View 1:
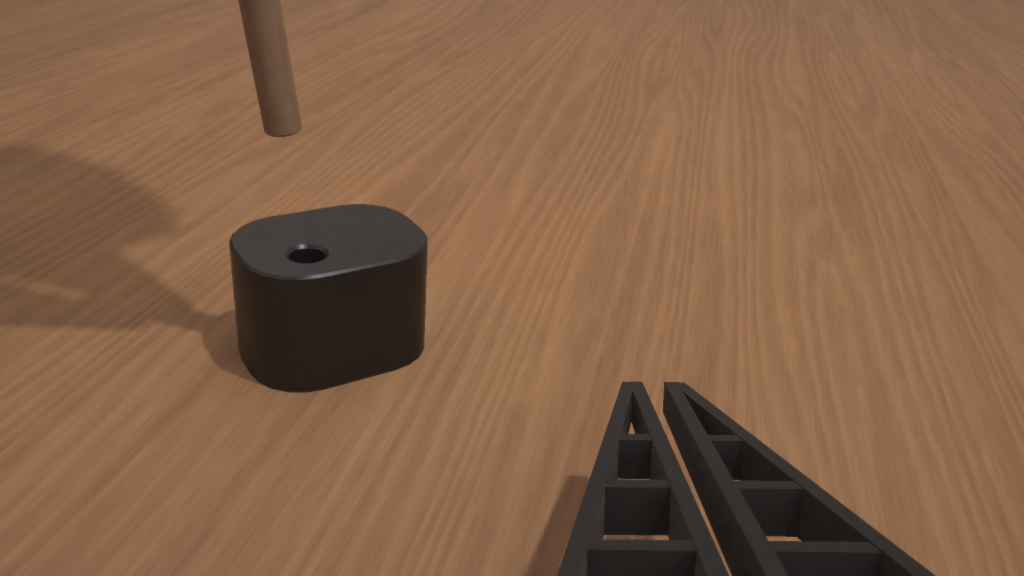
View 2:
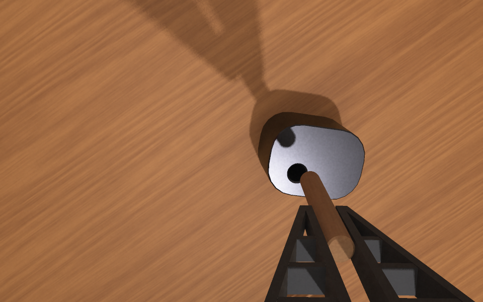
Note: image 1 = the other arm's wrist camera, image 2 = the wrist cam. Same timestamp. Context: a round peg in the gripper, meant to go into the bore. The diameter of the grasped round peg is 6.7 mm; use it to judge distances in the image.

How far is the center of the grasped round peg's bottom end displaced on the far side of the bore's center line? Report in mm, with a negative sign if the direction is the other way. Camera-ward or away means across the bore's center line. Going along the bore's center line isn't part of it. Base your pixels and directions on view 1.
3.8
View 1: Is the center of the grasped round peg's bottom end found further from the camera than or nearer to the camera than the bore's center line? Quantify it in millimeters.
3.8 mm further
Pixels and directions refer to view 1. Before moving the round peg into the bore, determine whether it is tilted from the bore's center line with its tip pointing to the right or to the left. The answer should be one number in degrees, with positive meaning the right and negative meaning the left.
7
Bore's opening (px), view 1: (307, 253)
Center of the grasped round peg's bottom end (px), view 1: (283, 131)
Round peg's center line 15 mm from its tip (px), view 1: (268, 48)
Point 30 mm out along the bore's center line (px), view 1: (300, 100)
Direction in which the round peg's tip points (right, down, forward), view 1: [0.04, 0.85, 0.53]
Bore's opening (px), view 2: (297, 173)
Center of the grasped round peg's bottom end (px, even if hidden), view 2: (309, 180)
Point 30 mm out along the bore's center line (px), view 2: (317, 200)
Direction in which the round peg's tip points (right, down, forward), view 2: [0.01, -0.22, 0.97]
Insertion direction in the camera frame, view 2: [-0.11, -0.26, 0.96]
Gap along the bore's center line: 23.1 mm
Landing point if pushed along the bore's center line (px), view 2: (295, 161)
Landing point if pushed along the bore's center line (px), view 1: (289, 245)
